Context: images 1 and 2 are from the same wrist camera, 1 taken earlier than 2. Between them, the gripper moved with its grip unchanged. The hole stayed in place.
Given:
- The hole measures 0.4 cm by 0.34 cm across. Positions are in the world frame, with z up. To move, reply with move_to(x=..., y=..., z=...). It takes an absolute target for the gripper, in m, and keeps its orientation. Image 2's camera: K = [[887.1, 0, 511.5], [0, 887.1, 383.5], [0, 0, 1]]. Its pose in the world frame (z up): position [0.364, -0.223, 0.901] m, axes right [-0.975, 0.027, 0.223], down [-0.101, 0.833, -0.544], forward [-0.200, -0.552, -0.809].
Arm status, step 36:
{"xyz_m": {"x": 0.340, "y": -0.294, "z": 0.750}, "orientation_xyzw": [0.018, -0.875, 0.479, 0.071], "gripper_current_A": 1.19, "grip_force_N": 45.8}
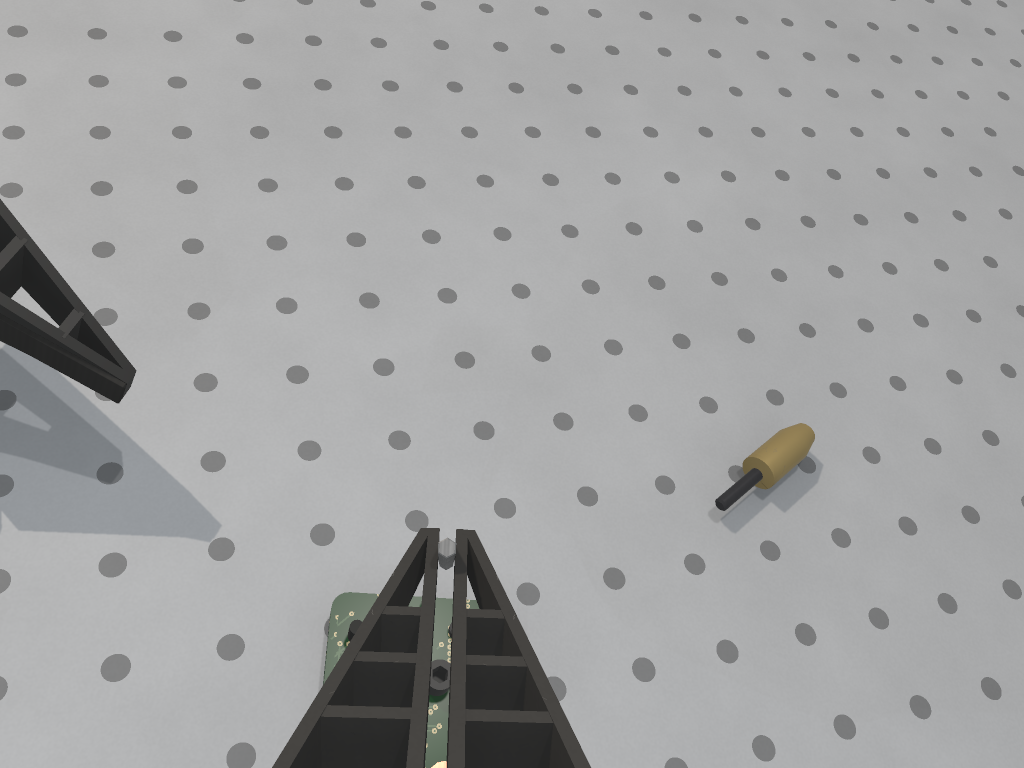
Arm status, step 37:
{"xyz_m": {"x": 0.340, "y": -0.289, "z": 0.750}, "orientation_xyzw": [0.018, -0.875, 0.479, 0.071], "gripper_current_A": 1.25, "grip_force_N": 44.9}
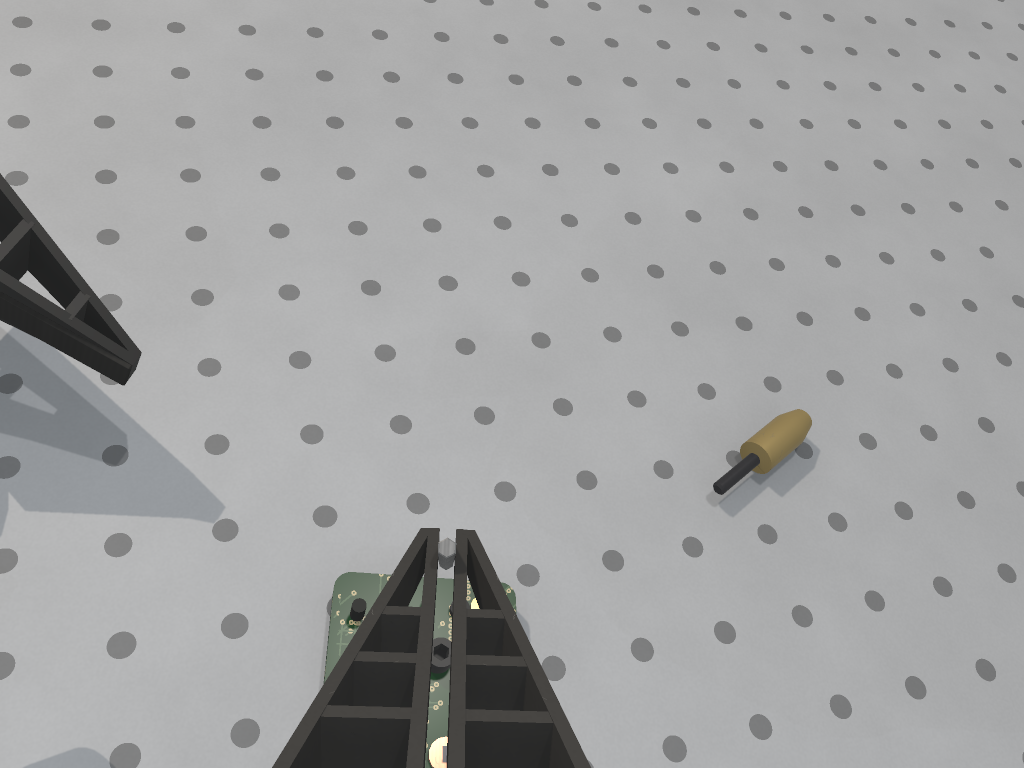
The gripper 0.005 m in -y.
move_to(x=0.340, y=-0.294, z=0.750)
